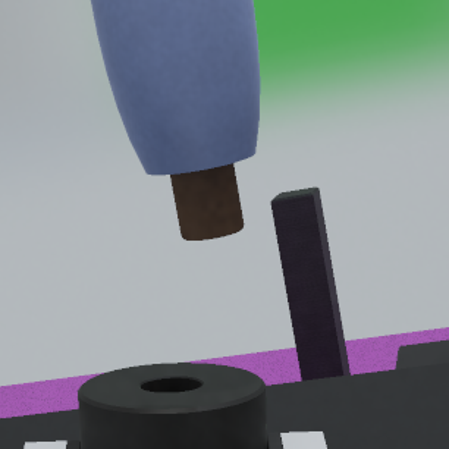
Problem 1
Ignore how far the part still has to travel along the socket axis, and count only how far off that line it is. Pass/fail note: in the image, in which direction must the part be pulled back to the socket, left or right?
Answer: Left
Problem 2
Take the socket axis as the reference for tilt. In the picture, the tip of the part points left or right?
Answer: right
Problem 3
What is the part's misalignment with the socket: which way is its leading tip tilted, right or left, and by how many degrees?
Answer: Right, 8 degrees
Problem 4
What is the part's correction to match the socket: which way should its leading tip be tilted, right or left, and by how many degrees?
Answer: Left, 8 degrees
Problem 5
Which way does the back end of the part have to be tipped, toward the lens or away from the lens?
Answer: Away from the lens
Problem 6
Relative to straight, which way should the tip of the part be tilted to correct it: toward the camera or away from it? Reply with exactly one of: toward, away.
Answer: toward
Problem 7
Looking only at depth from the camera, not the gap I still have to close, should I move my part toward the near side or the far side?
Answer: Toward the far side.
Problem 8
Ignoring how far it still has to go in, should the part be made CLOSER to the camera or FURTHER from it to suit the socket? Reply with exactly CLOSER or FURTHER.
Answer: FURTHER
